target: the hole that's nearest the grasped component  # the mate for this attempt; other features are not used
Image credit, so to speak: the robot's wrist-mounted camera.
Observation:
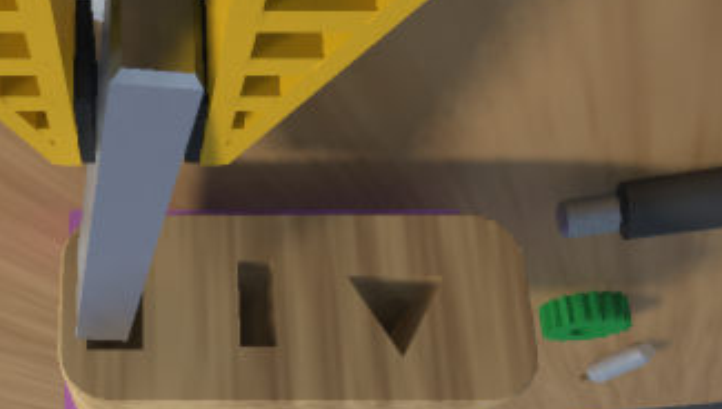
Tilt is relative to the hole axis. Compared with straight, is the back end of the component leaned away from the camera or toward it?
Away from the camera

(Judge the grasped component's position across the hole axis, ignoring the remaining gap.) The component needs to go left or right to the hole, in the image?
Right

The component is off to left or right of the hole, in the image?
Left

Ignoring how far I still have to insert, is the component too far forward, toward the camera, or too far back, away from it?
It's too far forward.

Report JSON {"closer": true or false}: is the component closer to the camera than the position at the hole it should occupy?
{"closer": true}

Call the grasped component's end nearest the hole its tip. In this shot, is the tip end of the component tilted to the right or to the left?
It's tilted to the left.

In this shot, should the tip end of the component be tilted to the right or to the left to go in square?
It should be tilted to the right.
